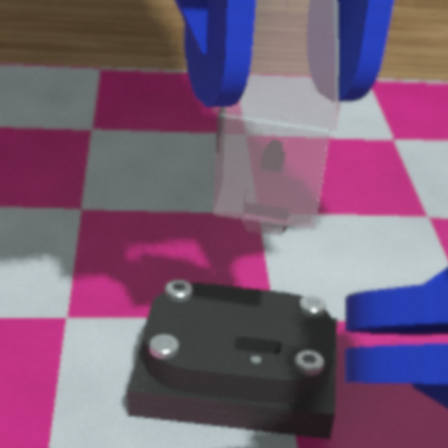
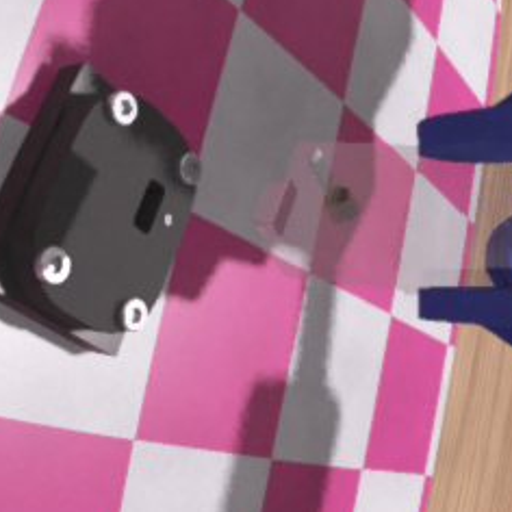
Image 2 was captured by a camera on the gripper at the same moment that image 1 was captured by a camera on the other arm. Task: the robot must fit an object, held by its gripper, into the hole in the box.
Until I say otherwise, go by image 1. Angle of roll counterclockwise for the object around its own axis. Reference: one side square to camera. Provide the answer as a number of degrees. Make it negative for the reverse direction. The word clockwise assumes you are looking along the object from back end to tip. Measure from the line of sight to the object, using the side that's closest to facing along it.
-5

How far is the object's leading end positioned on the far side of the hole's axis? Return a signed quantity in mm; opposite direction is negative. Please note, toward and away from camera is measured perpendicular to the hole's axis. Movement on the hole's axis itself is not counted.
2

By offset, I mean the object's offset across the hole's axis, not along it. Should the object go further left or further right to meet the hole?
right

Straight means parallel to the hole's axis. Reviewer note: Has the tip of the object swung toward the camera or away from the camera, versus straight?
The tip has swung 7° away from the camera.

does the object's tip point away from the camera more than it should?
yes

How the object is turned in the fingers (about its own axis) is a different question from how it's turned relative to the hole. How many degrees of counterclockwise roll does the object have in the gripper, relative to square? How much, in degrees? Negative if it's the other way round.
-29
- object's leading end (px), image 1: (264, 229)
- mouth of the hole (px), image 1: (257, 345)
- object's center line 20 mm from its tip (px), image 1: (273, 139)
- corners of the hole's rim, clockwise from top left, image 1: (235, 335), (281, 341), (280, 355), (233, 349)
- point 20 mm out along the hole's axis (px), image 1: (265, 267)
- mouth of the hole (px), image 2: (149, 206)
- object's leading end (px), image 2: (261, 206)
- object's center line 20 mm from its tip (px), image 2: (378, 214)
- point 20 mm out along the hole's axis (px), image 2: (232, 206)
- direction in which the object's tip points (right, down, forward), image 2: [-0.90, -0.10, 0.42]
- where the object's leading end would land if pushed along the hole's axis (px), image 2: (142, 206)
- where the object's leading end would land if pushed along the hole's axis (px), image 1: (254, 340)
